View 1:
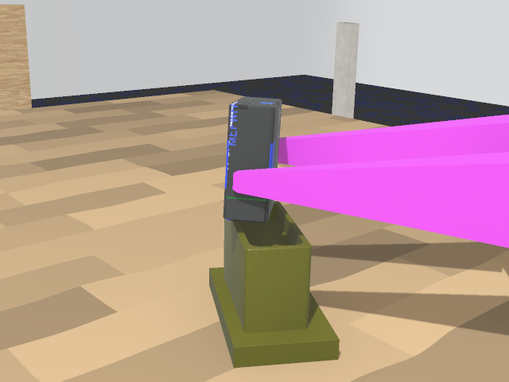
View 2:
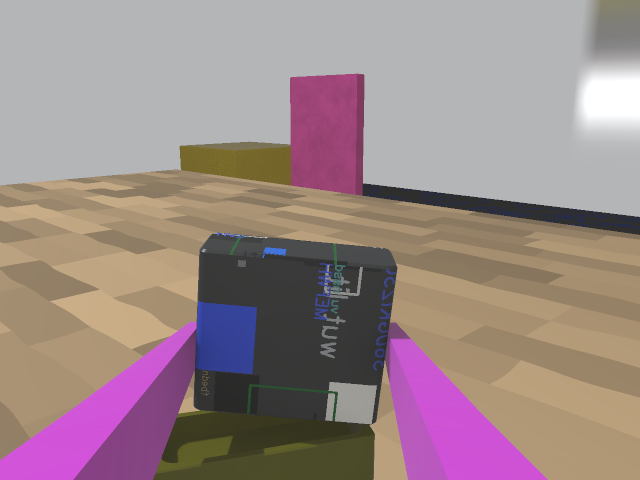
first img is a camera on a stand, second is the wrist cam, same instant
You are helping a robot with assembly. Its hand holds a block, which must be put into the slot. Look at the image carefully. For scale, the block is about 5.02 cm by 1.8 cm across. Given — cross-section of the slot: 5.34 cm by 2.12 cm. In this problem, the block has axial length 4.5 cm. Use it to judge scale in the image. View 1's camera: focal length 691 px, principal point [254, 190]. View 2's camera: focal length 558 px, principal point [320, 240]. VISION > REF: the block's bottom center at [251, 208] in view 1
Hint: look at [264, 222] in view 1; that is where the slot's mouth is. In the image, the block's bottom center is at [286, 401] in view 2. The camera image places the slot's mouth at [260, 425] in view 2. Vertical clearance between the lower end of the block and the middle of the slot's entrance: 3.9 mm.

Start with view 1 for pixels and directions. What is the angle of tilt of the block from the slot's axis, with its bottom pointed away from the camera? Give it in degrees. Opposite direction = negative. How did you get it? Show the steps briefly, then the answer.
If it were straight, the block would be seen about 72° from end-on
It's seen about 77° from end-on
Its rear end leans 77 - 72 = 5° away from the camera, so its bottom points toward the camera
Answer: -5
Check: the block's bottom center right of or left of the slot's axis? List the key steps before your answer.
Bottom at [251, 208], slot at [264, 222]
Gap along the axis ≈ 3.9 mm
Pushed straight in, it lands at [250, 216]
Its miss has a component of 13.8 px left
Scale that way ≈ 2.36 px/mm
Offset = 13.8 / 2.36 = 5.8 mm
Answer: Left
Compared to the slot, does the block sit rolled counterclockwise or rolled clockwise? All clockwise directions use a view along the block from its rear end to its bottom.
Clockwise
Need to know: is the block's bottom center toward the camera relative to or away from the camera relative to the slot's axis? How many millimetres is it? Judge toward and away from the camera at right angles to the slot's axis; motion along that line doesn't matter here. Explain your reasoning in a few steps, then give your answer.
View 1: bottom at [251, 208], slot at [264, 222]
View 2: bottom at [286, 401], slot at [260, 425]
Let g be the gap along the axis, d the offset away from view 1's camera, and s the offset to the right in view 1
s ≈ -5.8 mm
In view 1 it looks 6.1 mm out along the axis: 0.94 g + 0.33 d = 6.1
In view 2 it looks 7.5 mm across the axis (right is positive): 1.0 d - 0.04 s = 7.5
Solving: g = 3.9 mm, d = 7.3 mm
Answer: Away, 7.3 mm
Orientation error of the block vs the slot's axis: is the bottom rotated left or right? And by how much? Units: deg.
Left, 2 degrees
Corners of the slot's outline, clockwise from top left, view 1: [229, 204], [275, 202], [305, 244], [251, 247]
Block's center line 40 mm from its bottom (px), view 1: [256, 114]
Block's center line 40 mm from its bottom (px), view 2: [298, 268]
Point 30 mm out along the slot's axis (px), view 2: [257, 323]
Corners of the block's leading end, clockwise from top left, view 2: [206, 378], [369, 393], [374, 425], [194, 409]
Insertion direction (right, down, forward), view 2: [0.00, 0.97, 0.23]
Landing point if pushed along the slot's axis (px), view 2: [286, 413]
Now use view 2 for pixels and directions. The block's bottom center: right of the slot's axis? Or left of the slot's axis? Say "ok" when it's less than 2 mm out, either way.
Right
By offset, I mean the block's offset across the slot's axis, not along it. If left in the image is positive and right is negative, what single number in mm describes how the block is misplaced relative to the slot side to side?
-7.4 mm
